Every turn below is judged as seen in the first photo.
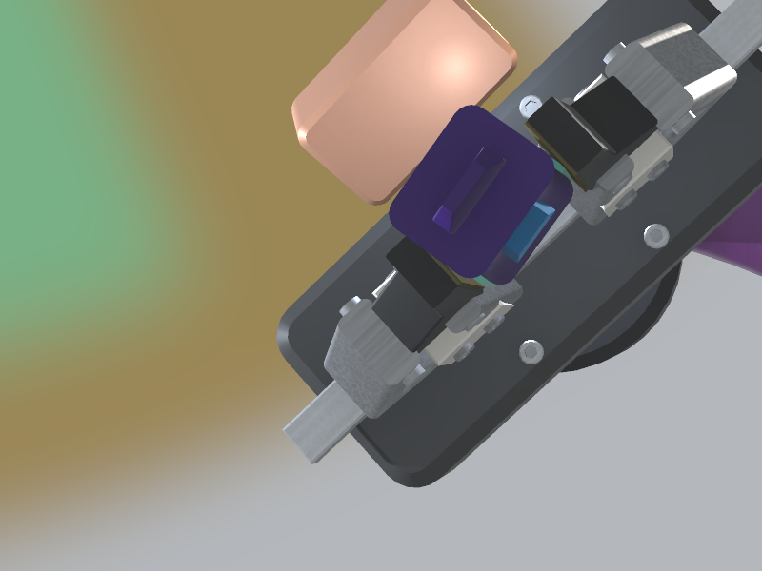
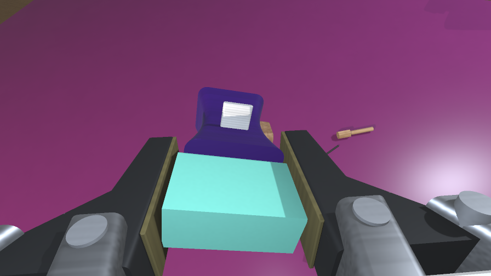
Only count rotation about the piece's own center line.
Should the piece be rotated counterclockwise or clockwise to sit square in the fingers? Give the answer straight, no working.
clockwise

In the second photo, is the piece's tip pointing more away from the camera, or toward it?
away
